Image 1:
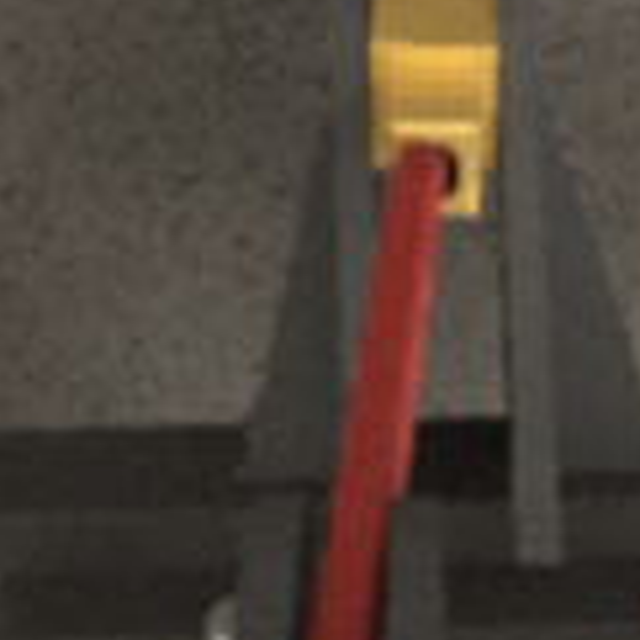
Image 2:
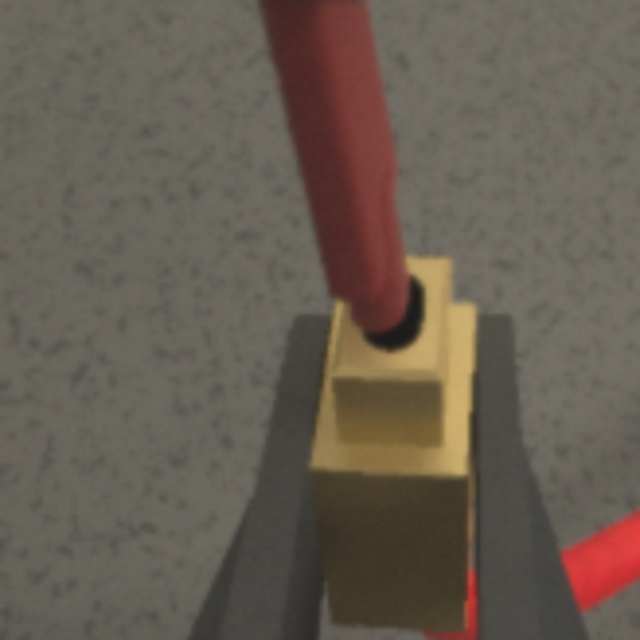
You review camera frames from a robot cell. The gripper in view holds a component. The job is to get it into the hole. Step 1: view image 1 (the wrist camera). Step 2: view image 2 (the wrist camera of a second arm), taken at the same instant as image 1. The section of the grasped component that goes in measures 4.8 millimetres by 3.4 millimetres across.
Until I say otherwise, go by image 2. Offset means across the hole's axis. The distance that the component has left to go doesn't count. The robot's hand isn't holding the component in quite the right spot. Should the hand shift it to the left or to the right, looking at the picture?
It should shift it to the right.
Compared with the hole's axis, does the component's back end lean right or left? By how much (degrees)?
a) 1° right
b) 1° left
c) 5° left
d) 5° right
c
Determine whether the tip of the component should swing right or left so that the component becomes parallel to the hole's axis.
Left
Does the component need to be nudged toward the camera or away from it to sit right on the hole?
Toward it
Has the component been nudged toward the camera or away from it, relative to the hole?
Away from it
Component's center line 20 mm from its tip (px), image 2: (326, 42)
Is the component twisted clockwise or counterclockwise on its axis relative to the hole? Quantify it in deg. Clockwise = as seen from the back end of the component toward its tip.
0°
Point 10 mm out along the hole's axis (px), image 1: (433, 277)
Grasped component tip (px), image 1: (420, 167)
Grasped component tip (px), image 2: (379, 294)
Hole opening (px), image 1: (433, 173)
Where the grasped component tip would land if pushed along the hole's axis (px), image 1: (420, 164)
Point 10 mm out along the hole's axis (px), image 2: (387, 196)
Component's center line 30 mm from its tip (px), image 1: (361, 556)
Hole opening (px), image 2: (393, 310)
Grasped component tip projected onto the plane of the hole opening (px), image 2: (379, 298)
